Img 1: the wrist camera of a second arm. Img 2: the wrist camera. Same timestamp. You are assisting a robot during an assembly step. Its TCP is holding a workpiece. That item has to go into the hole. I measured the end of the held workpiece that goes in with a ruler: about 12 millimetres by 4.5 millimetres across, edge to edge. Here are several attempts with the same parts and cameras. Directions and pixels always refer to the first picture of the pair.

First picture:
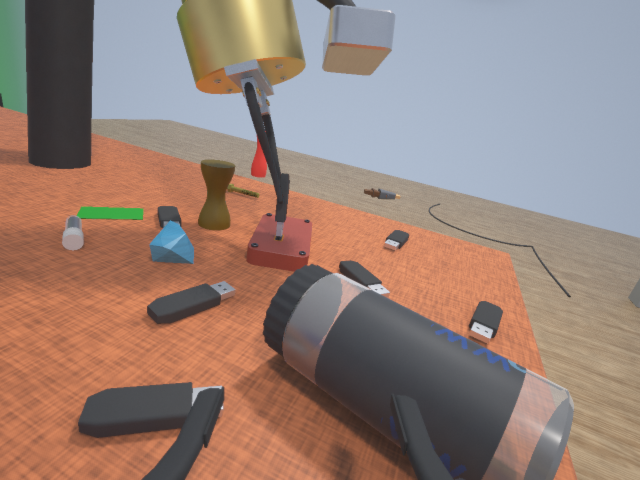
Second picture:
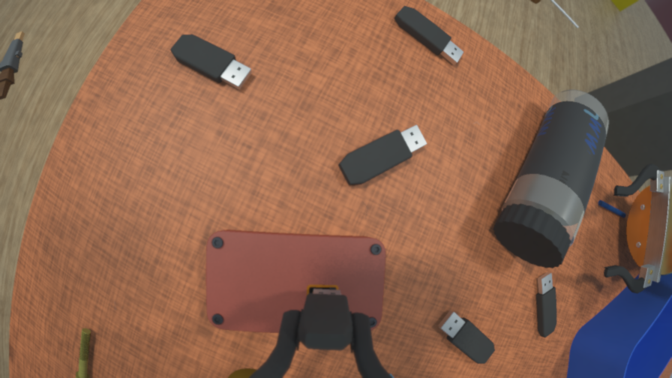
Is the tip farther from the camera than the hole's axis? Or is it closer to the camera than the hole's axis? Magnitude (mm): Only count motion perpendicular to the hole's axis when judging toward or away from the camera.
2 mm closer
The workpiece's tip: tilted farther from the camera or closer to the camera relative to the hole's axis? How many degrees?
9° closer

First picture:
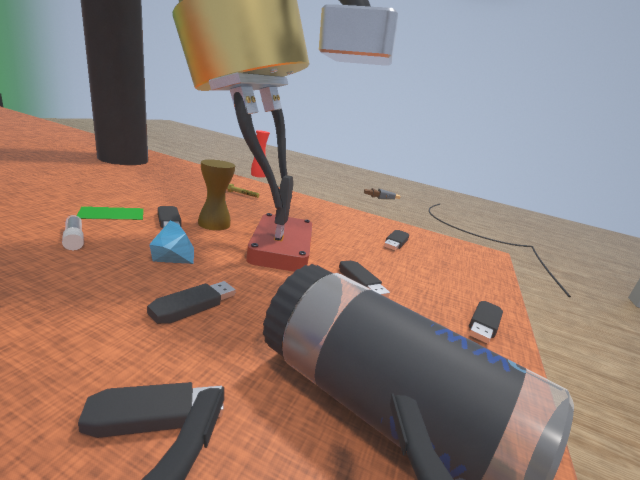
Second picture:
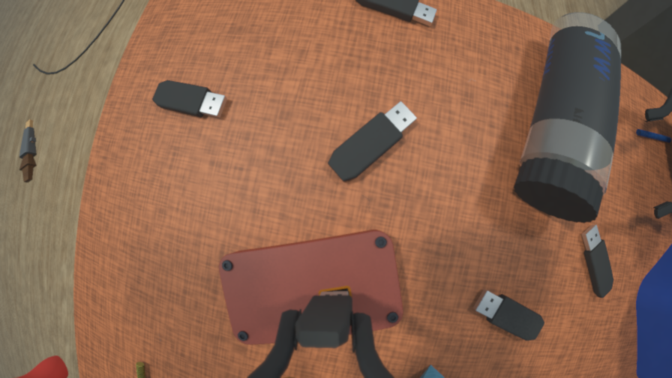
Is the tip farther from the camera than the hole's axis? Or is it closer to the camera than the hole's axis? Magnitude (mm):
0 mm
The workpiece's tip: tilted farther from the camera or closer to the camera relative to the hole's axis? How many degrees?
3° closer

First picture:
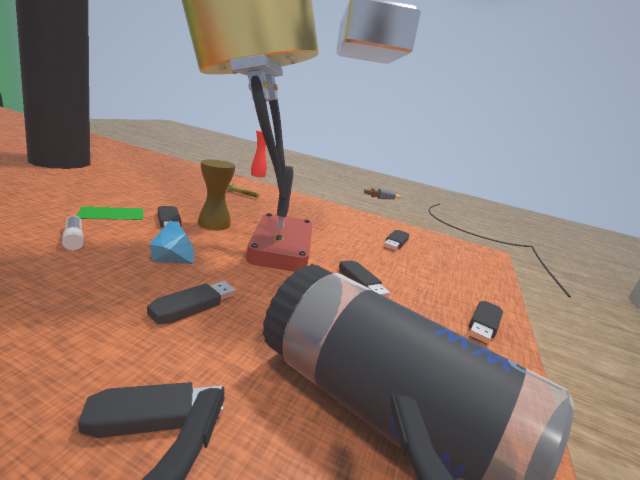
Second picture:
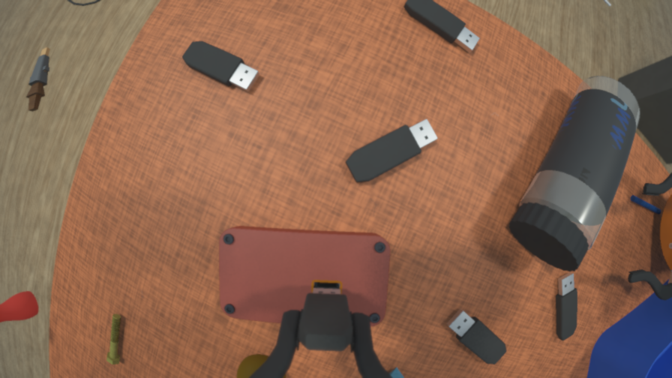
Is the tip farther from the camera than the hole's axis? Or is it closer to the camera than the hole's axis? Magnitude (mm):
0 mm
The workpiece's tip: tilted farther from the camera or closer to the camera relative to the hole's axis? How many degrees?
0°

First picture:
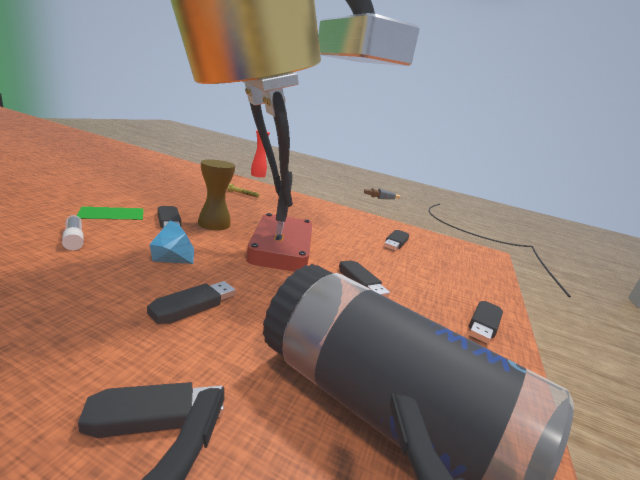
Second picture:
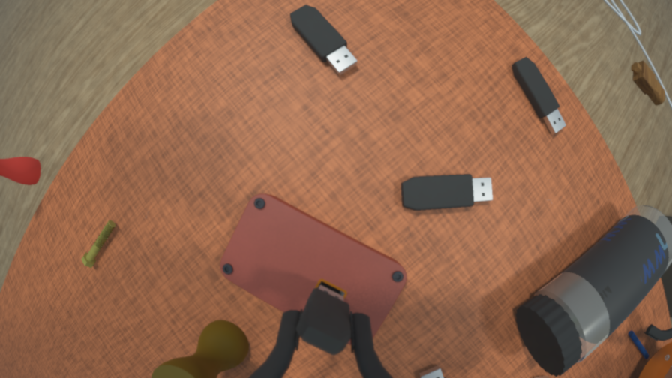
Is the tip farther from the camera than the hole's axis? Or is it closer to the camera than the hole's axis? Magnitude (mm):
0 mm
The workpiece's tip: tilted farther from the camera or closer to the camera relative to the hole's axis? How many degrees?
0°

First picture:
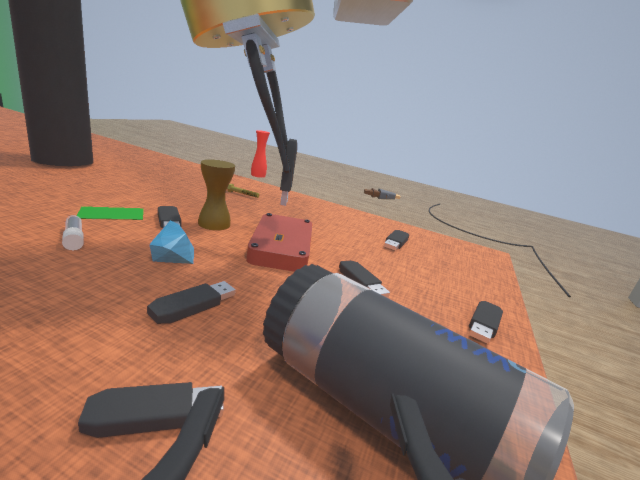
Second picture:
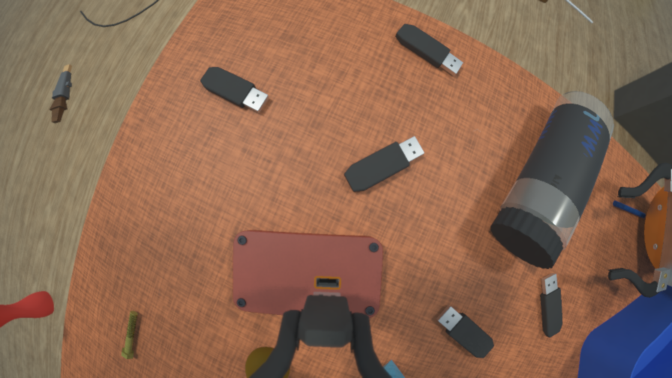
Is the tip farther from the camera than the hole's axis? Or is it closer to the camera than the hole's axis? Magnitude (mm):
0 mm
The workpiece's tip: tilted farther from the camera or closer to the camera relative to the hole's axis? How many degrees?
0°

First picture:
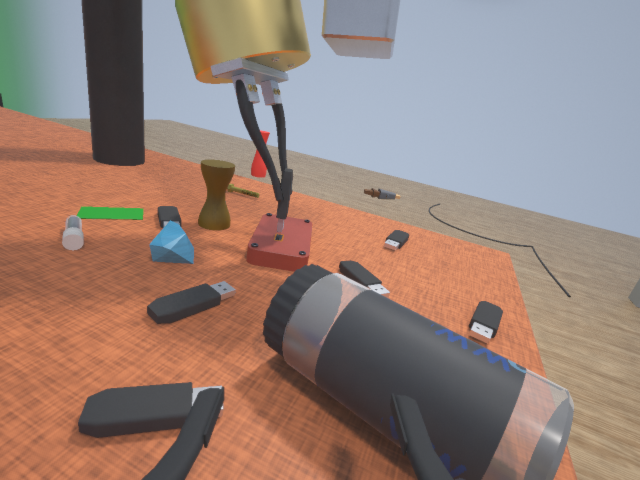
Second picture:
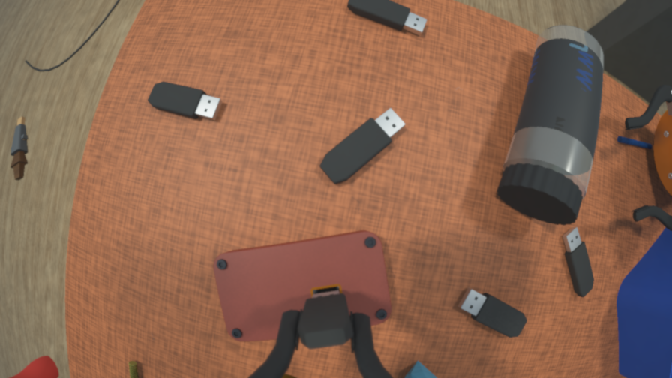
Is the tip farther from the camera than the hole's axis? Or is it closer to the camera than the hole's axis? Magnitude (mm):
0 mm
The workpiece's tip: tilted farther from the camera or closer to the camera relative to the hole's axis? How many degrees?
0°
